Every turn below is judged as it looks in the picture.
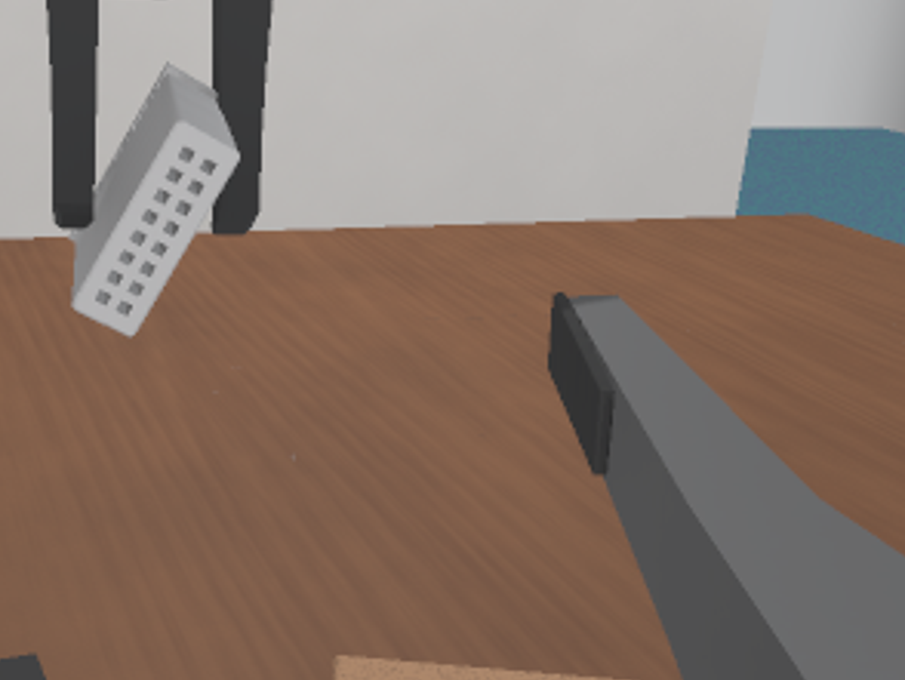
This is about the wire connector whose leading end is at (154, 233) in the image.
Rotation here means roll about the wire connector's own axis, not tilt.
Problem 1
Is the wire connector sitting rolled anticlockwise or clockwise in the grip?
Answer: Clockwise
